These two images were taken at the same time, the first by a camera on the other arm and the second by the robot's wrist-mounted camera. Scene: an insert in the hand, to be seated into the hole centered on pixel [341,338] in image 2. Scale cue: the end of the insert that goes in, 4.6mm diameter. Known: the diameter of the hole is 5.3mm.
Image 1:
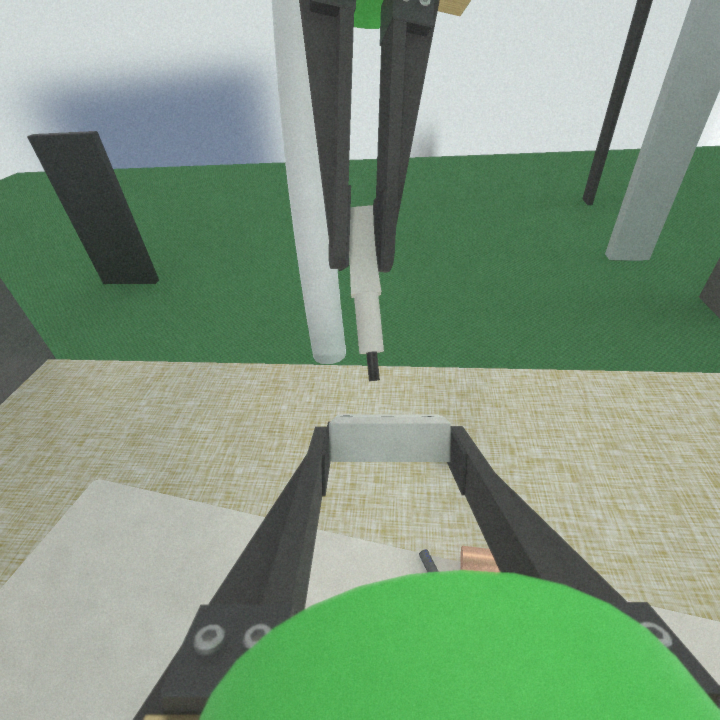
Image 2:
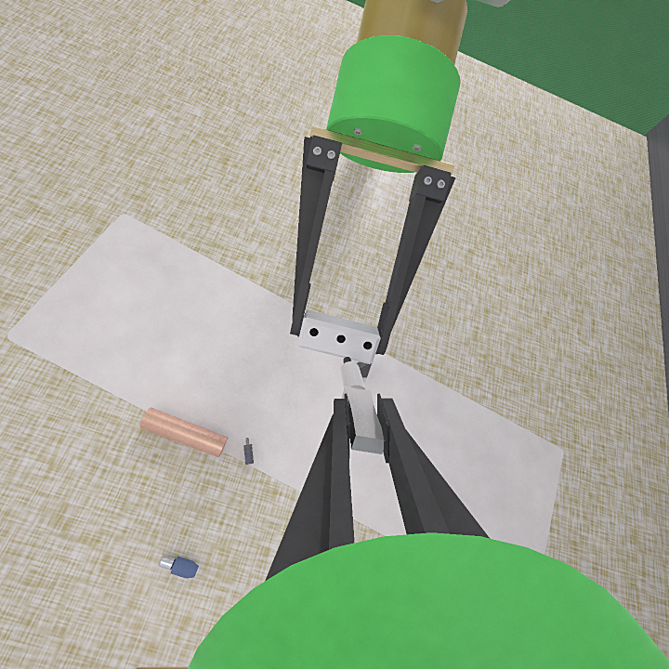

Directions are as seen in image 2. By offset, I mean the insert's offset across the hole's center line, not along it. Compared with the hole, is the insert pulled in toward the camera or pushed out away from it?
Pushed out
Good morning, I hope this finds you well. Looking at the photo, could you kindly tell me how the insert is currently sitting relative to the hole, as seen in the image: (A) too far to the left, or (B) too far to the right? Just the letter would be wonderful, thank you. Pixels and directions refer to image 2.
B
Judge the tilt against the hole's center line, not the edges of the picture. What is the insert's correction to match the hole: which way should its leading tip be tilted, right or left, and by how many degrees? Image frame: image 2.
Right, 5 degrees
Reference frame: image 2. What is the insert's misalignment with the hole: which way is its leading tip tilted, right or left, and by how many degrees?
Left, 5 degrees
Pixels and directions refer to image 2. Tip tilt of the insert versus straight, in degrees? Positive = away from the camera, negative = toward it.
-2°
